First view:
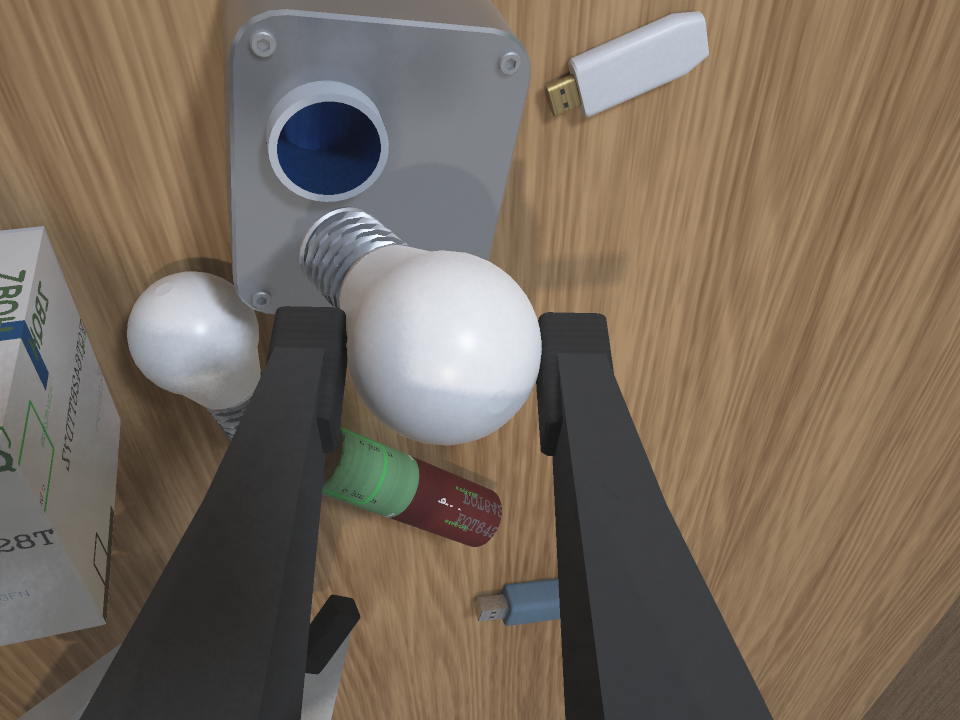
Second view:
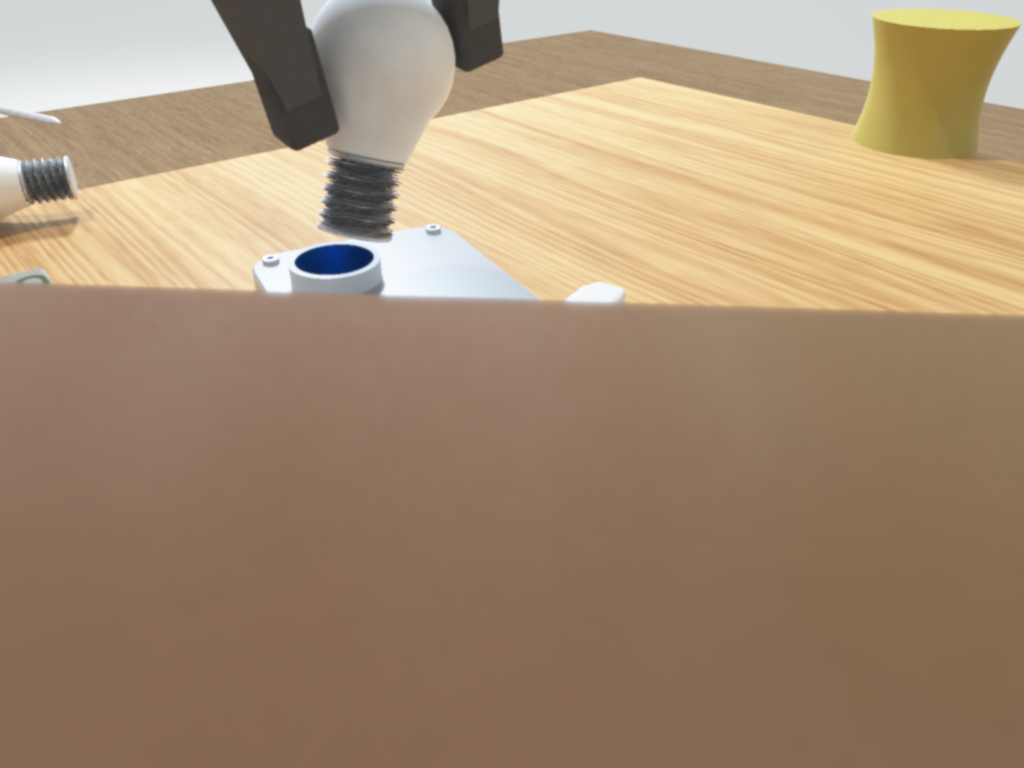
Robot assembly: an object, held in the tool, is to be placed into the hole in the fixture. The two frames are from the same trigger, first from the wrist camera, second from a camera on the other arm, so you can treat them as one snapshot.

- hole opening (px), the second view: (334, 259)
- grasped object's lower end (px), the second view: (354, 234)
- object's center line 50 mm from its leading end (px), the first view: (498, 399)
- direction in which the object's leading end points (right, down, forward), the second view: [-0.21, 0.94, 0.27]
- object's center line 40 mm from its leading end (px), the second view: (385, 39)
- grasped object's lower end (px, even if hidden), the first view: (340, 247)

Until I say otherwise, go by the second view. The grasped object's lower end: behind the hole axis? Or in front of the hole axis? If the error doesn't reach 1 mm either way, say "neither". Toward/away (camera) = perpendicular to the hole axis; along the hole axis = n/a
in front
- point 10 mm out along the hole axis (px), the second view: (329, 218)
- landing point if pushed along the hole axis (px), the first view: (332, 215)
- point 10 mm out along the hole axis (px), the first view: (337, 179)
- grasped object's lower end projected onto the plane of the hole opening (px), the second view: (359, 279)
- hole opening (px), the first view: (329, 150)

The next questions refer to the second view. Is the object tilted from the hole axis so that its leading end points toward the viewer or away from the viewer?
toward

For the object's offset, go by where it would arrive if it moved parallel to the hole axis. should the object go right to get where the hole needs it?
no

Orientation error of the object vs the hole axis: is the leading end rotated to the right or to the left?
left

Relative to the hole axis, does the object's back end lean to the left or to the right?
right
